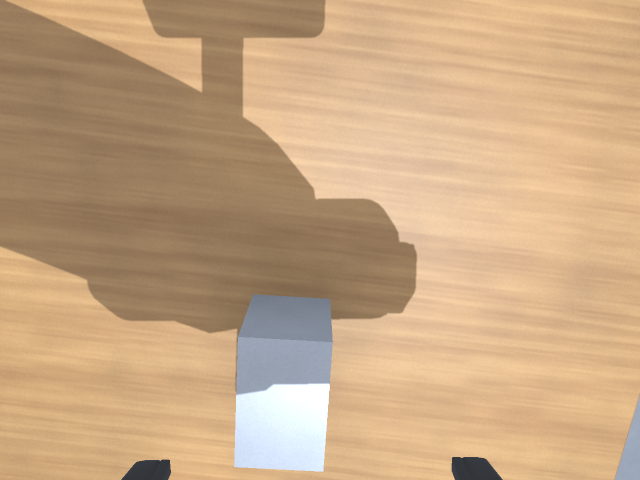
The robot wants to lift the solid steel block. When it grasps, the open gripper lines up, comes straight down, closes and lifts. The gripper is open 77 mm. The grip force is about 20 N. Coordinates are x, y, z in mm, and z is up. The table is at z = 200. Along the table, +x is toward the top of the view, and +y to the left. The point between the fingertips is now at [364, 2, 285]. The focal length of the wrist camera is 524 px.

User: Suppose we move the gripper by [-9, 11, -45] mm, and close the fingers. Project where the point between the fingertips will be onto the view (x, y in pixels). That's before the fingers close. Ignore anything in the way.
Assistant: [283, 405]

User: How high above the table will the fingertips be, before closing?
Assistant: 40 mm

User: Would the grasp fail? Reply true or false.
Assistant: false

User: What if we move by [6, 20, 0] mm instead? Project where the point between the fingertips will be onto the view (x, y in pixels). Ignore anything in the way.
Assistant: [239, 445]
